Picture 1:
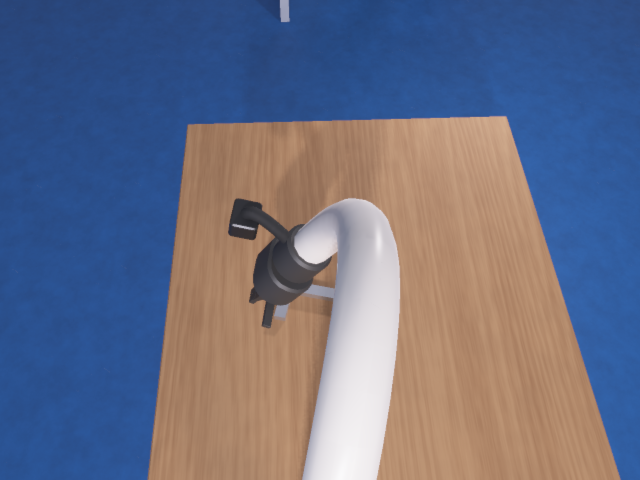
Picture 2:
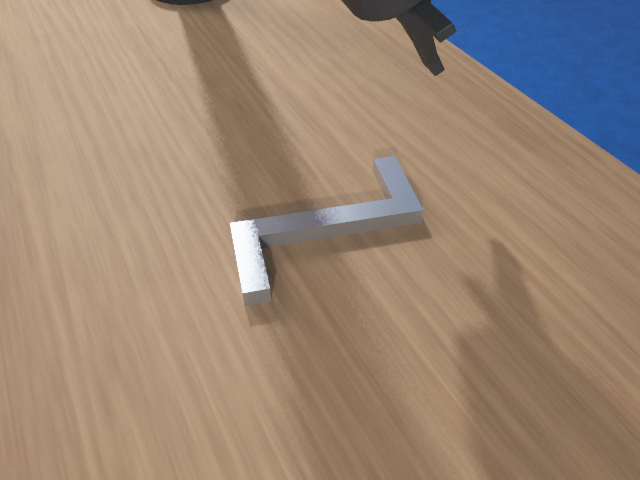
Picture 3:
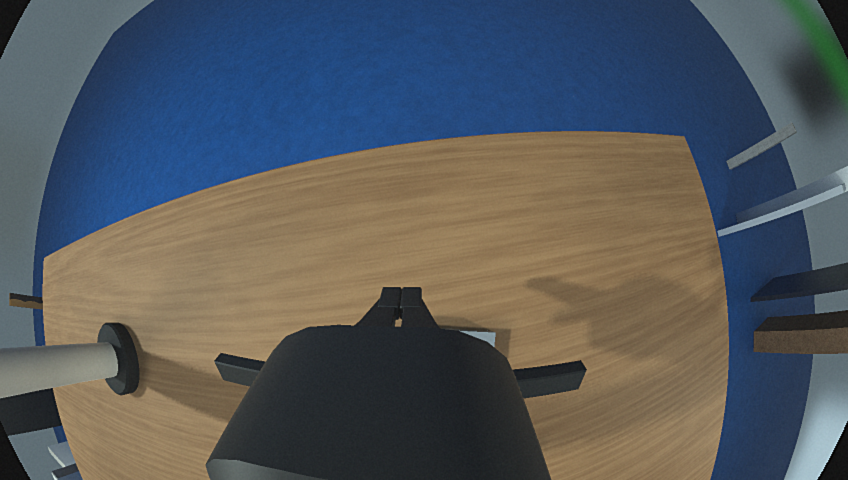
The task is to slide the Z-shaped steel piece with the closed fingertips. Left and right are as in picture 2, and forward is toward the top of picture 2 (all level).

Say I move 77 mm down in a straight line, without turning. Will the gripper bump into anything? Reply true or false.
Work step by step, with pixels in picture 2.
Path of the gripper's tip: (433, 66) to (420, 164)
Height above the table: 72 mm to -5 mm
After 71 mm, a finger hits the table at (418, 160).
Answer: true
